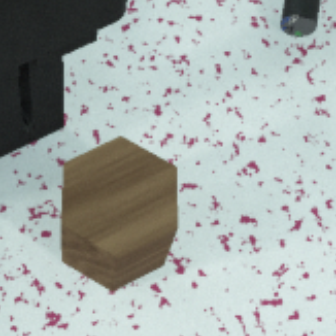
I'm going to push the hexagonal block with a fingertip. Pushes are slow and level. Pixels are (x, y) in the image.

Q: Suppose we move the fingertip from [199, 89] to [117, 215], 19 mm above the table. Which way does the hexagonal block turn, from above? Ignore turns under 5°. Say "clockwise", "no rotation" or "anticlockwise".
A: no rotation

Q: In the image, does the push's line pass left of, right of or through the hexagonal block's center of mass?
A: Through it

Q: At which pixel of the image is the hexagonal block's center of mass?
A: [116, 216]

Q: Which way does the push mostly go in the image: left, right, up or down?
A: down
